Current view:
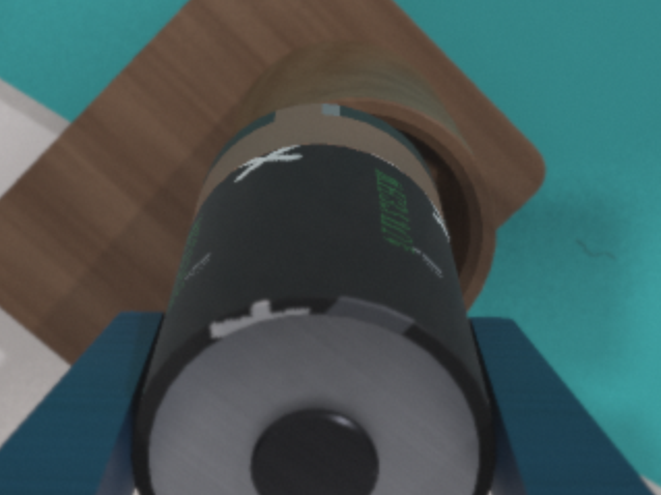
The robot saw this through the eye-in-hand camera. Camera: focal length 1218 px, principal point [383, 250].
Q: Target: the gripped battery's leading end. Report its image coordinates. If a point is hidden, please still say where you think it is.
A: [319, 219]
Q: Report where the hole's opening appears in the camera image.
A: [357, 237]
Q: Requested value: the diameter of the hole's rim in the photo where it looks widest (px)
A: 231 px
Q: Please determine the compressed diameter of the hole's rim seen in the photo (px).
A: 218 px
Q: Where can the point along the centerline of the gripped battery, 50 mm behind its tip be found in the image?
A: [316, 402]
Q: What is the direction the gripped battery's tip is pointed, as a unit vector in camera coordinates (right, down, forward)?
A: [-0.04, -0.38, 0.92]
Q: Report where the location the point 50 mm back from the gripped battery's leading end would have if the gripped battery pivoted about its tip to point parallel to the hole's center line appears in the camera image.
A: [332, 369]
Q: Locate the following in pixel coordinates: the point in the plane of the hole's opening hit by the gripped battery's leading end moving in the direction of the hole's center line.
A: [318, 203]
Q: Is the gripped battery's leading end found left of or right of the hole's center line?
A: left
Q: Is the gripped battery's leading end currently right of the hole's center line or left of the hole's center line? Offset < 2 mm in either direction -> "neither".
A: left
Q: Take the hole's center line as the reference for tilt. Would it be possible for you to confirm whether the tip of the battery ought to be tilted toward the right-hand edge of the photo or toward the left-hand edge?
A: It ought to be tilted toward the left-hand edge.
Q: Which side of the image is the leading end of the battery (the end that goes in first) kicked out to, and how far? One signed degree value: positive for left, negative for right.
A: -2°
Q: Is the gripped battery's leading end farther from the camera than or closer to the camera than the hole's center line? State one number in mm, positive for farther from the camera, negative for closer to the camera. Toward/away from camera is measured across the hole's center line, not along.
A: -5.9
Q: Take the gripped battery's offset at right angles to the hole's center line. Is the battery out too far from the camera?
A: No
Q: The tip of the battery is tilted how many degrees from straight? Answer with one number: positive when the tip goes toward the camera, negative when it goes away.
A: +4°
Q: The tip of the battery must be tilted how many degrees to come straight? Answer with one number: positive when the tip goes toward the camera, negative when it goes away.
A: -4°
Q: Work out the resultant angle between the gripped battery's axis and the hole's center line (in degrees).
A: 4°
